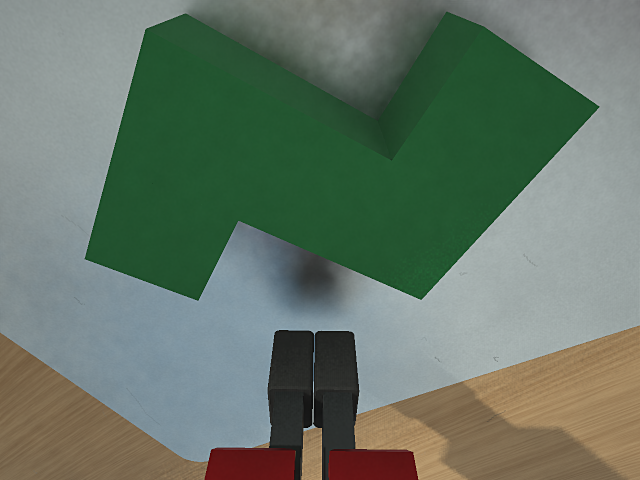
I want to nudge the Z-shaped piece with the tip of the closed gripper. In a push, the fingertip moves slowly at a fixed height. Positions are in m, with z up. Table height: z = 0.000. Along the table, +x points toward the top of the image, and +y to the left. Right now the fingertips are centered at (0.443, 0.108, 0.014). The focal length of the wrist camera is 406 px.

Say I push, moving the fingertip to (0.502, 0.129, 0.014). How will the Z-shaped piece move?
It slides, and turns clockwise by about 25° (seen from above).

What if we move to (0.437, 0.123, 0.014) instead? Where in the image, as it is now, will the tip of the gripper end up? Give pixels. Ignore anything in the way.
(265, 363)

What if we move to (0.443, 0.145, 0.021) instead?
(181, 369)

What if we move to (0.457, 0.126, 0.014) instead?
(250, 317)

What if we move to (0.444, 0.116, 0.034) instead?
(281, 414)

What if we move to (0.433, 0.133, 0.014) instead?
(234, 372)
